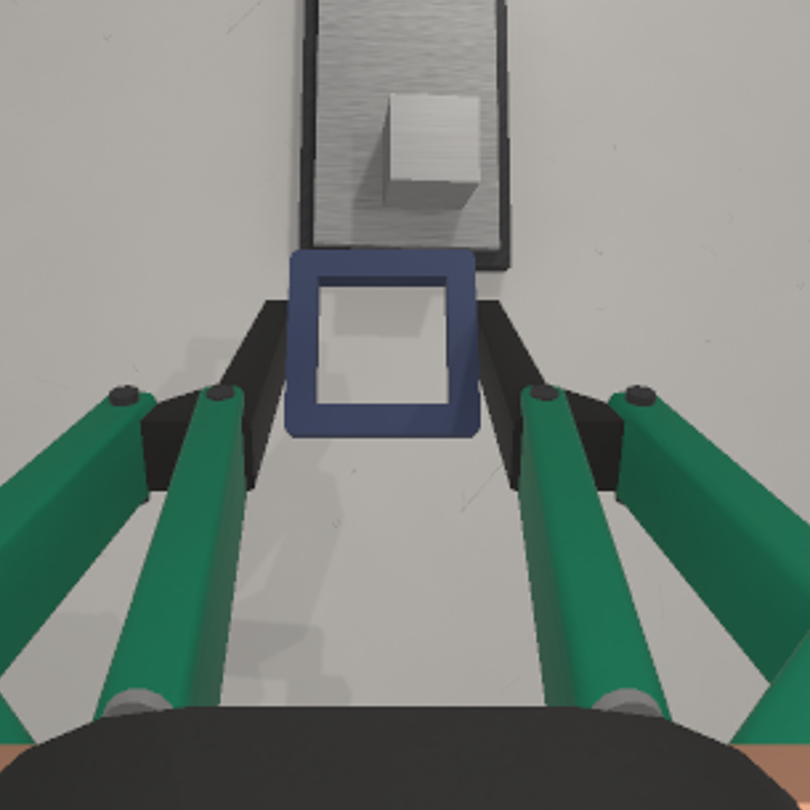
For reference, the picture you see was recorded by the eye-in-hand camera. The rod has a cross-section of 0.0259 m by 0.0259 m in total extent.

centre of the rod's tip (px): (435, 137)
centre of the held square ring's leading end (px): (382, 346)
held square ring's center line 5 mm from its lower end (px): (382, 340)
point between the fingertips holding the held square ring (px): (382, 326)
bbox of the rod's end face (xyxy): [390, 93, 480, 182]
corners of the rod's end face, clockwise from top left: (390, 93), (479, 97), (480, 182), (390, 179)
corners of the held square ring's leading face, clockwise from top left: (293, 261), (471, 261), (477, 438), (287, 438)
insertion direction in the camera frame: [-0.09, 0.16, 0.98]
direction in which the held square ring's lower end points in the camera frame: [0.00, 0.31, 0.95]
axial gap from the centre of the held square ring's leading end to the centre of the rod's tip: 45.9 mm
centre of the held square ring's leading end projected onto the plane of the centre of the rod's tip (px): (368, 365)
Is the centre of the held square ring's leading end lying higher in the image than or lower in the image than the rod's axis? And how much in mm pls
66.2 mm lower
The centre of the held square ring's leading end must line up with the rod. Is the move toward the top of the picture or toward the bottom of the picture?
up
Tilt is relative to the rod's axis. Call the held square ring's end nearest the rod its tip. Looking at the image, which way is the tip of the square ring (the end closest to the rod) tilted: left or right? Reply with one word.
right
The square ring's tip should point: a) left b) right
a
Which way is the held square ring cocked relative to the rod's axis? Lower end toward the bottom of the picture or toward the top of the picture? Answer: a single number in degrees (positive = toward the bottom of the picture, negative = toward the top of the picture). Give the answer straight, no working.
9
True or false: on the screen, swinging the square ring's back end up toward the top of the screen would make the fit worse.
True
